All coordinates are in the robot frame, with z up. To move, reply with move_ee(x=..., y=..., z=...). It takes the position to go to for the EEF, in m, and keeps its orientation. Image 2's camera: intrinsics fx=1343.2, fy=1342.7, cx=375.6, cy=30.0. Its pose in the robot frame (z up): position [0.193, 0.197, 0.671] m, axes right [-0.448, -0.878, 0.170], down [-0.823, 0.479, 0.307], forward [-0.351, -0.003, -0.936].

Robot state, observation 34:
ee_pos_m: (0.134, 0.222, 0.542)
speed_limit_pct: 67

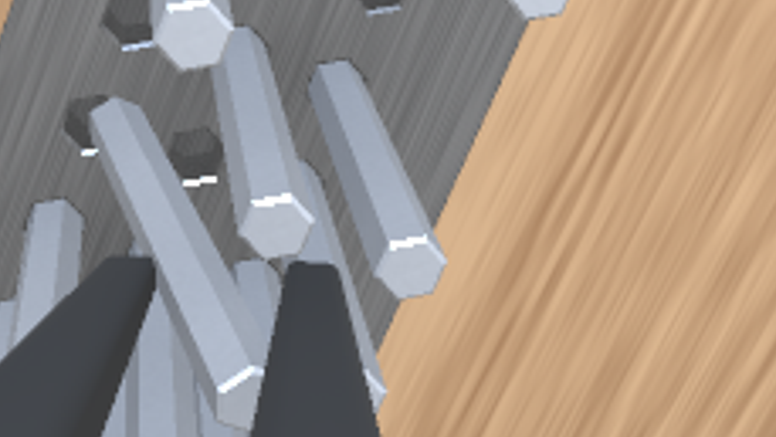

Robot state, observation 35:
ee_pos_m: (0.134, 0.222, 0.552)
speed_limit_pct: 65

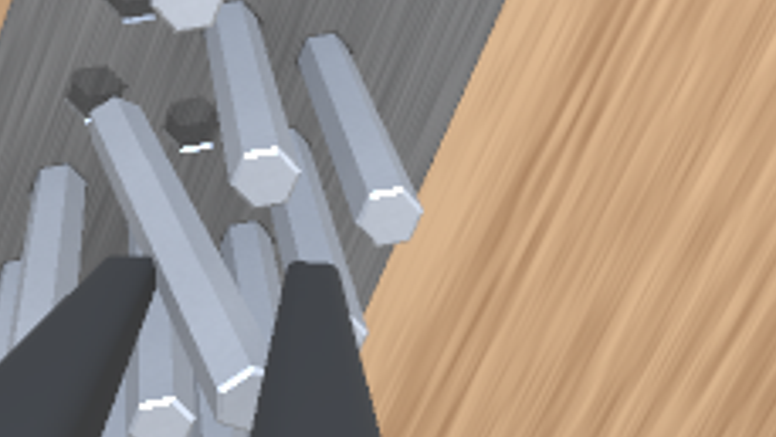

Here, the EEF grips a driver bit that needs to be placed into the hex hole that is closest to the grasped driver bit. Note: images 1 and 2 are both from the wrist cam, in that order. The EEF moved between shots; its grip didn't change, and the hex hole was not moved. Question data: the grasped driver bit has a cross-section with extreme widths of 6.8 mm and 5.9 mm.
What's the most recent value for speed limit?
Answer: 65%

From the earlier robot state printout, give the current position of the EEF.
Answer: (0.134, 0.222, 0.552)

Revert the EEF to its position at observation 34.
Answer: move_ee(x=0.134, y=0.222, z=0.542)
